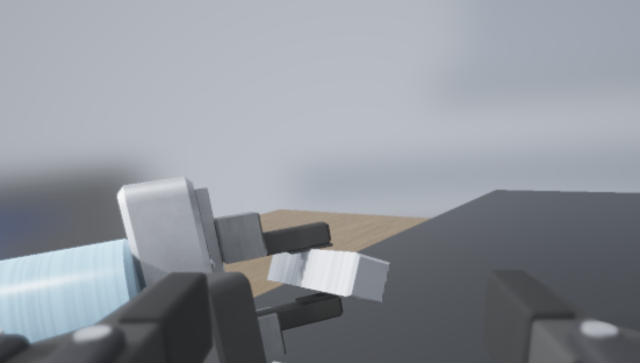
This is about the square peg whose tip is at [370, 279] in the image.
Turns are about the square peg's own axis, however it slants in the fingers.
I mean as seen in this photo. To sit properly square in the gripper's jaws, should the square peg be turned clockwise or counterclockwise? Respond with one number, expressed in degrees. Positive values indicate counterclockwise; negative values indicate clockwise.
26
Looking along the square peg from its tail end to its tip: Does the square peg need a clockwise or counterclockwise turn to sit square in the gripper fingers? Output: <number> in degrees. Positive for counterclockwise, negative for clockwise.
-26
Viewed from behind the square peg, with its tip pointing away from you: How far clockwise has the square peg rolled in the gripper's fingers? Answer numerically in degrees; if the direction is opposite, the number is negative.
-26
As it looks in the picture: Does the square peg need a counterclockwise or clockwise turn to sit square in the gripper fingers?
counterclockwise
